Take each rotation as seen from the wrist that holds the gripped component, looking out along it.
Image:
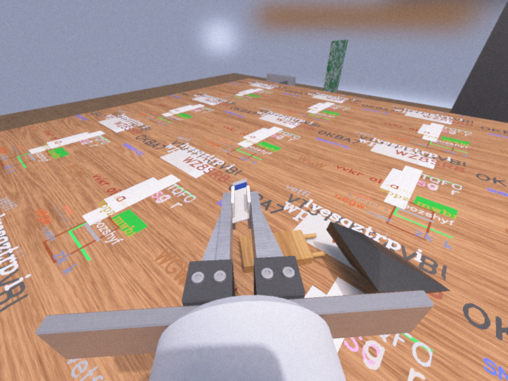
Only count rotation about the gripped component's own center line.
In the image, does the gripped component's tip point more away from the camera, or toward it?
away
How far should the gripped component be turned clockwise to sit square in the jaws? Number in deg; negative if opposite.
18.3
